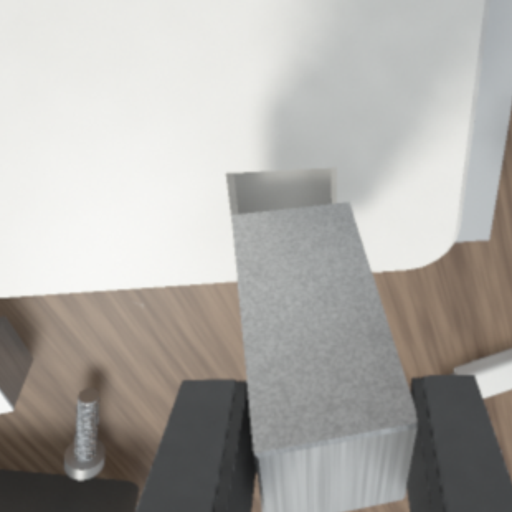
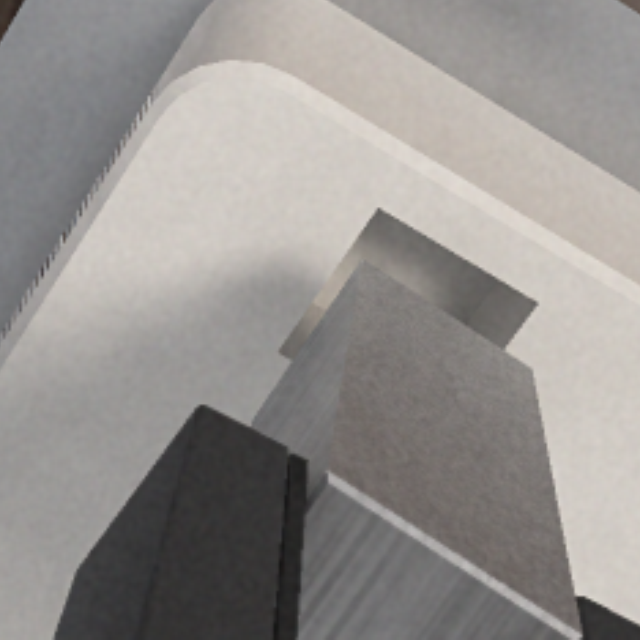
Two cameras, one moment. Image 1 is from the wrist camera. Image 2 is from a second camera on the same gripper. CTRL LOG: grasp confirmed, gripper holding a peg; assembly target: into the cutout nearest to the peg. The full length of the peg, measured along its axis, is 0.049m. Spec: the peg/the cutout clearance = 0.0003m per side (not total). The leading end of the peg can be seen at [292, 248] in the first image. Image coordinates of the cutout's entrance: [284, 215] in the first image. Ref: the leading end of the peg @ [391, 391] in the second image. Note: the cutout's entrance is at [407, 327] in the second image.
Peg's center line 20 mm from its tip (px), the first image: [307, 325]
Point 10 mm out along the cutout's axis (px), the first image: [285, 242]
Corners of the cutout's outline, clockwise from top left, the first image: [225, 173], [336, 167], [337, 252], [236, 259]
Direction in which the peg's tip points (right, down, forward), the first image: [-0.22, -0.64, 0.74]
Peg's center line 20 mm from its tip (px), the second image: [385, 480]
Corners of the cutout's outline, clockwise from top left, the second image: [378, 207], [539, 303], [434, 442], [277, 352]
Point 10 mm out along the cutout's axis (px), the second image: [407, 372]
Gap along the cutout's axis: 13.7 mm
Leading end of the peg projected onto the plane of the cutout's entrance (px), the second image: [392, 329]
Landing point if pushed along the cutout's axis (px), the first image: [290, 210]

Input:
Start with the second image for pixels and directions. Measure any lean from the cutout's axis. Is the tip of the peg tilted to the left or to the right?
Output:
The tip is tilted to the right.

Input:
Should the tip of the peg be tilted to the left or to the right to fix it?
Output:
The tip should be tilted to the left.

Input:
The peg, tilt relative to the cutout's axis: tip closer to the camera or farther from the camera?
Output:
Farther

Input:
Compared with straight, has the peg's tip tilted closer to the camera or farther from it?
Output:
Farther from the camera.

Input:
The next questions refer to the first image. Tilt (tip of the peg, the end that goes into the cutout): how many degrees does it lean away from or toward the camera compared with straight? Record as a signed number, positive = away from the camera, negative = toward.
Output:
-6°

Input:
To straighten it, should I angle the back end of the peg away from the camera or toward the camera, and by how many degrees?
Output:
Toward the camera, 6 degrees
